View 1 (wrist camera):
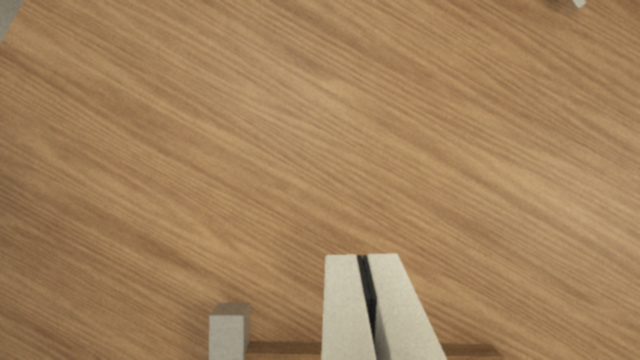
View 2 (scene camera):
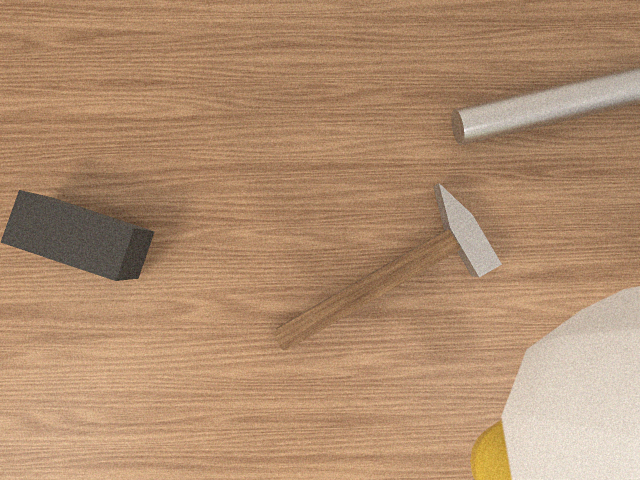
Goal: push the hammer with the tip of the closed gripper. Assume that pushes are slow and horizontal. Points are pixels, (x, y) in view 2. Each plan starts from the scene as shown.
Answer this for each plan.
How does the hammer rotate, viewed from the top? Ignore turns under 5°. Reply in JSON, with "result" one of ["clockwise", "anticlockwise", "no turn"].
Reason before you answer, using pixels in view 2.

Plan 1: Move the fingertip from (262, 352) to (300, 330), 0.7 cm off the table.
Center of mass: (454, 242)
The line of the push goes through the center of mass.
That leaves almost no lever to turn it.
Answer: {"result": "no turn"}

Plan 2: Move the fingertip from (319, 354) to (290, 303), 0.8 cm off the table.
Center of mass: (454, 242)
Looking along the push, its line passes 15.6 cm left of the center of mass.
Pushing on the left turns it clockwise.
Answer: {"result": "clockwise"}
